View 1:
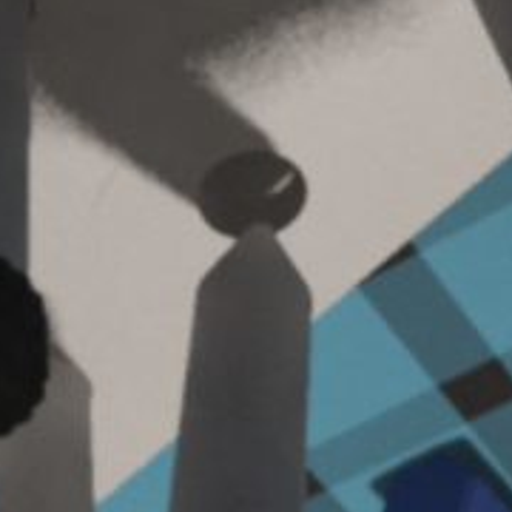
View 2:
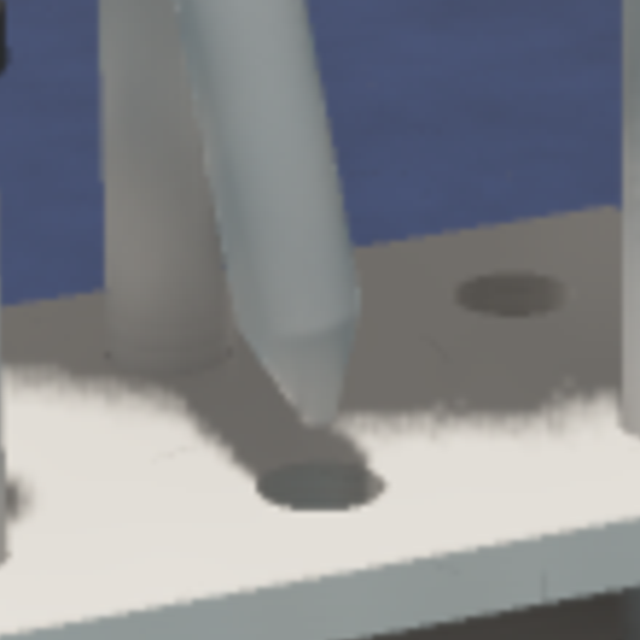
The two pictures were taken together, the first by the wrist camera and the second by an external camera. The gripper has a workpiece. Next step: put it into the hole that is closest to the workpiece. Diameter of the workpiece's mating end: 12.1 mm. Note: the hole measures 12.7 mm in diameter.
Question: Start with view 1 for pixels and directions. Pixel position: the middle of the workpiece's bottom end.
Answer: (259,233)

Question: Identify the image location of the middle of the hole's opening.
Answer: (252,196)

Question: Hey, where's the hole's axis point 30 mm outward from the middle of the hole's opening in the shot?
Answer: (287,380)

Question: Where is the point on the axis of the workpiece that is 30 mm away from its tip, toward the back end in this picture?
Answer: (242,437)

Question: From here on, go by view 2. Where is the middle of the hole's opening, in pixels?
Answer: (320,486)

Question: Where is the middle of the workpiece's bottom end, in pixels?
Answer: (319,420)

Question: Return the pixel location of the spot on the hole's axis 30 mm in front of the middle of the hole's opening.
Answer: (316,191)

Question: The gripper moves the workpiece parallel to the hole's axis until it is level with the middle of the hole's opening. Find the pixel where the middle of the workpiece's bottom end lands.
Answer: (320,486)

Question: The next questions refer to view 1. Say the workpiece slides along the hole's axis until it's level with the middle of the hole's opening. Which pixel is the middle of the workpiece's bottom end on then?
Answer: (252,196)

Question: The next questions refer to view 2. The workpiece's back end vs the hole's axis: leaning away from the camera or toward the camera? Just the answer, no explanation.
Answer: away

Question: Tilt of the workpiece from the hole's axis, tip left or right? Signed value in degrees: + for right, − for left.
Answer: +10

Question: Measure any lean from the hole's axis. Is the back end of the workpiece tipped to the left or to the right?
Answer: left

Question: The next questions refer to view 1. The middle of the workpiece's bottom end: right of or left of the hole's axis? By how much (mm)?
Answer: 0 mm
